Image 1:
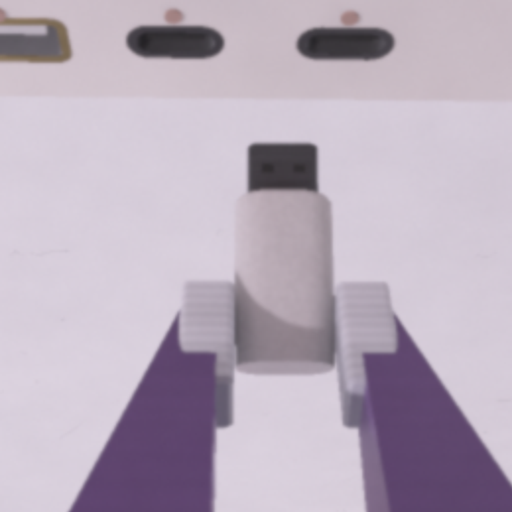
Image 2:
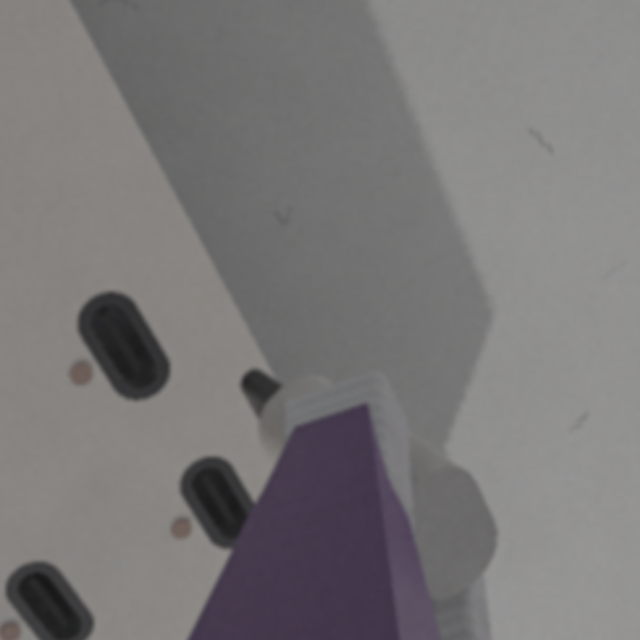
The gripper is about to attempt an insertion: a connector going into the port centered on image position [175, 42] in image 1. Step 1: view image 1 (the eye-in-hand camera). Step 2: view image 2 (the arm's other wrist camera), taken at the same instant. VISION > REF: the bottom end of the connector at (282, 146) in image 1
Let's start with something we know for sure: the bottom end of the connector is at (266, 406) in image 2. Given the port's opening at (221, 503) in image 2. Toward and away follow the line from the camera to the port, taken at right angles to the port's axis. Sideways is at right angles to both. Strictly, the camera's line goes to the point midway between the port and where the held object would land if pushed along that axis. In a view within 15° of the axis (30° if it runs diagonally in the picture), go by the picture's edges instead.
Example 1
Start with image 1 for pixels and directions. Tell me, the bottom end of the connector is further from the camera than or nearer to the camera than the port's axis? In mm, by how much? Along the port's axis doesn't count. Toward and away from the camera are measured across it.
7.6 mm further
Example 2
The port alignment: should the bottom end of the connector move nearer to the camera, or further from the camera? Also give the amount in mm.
7.6 mm nearer
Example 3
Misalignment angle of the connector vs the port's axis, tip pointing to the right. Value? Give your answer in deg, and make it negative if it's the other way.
0
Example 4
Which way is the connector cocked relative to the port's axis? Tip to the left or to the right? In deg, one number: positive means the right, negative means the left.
0
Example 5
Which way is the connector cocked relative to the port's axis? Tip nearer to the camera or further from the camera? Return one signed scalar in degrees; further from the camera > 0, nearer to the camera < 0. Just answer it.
-11
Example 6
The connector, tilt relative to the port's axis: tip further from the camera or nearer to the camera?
Nearer
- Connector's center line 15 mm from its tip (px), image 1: (283, 267)
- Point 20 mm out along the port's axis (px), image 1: (169, 189)
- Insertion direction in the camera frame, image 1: [0.00, -0.89, 0.45]
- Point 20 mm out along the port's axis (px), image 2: (291, 623)
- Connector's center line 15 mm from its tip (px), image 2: (359, 472)
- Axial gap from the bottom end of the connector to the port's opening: 8.9 mm
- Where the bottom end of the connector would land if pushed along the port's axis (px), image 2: (234, 362)
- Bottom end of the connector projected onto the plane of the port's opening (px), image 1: (281, 86)
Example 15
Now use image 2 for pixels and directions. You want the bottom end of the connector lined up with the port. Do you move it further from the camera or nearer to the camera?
Further
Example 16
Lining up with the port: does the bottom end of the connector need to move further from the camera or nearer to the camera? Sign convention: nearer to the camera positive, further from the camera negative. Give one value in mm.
-12.3
